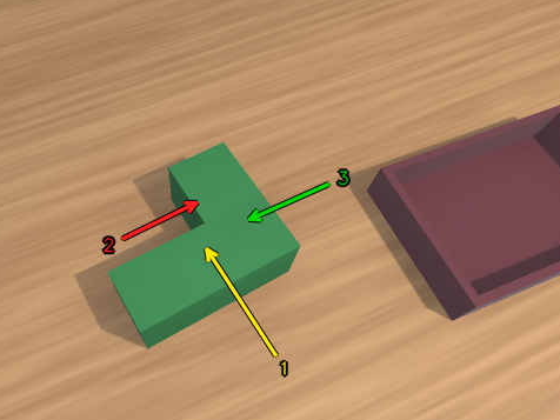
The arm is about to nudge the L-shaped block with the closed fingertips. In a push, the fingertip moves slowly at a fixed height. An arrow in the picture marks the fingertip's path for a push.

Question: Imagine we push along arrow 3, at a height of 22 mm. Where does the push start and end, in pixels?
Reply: From (327, 184) to (249, 219)

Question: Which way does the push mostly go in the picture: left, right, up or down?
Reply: left

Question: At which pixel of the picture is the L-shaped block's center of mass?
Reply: (207, 247)

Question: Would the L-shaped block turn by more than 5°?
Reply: No
